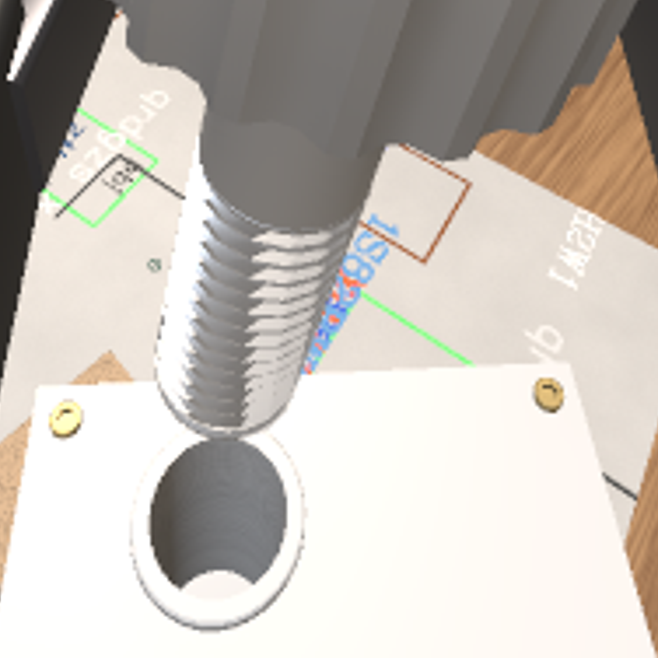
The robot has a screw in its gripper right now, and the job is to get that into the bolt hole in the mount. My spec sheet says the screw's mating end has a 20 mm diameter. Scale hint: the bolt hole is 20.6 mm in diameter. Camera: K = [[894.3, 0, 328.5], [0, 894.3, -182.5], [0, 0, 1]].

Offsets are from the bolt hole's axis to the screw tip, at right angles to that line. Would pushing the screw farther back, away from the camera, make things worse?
Yes
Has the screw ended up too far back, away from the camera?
Yes
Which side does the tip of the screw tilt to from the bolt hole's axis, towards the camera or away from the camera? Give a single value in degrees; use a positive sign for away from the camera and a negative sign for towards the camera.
1
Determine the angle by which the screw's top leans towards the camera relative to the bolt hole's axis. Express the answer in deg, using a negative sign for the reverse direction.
1
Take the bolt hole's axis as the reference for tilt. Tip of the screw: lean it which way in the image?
Right
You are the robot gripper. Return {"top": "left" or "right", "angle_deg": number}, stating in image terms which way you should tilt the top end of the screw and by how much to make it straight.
{"top": "left", "angle_deg": 8}
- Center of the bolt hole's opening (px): (218, 513)
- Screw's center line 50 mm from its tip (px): (297, 116)
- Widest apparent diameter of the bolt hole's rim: 165 px
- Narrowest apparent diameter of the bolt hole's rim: 137 px
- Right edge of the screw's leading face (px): (293, 364)
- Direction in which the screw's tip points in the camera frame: [-0.21, 0.83, 0.52]
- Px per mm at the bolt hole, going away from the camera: 7.9
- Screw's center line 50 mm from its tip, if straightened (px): (234, 109)
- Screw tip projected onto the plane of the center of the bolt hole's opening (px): (223, 478)
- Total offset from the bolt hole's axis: 4 mm
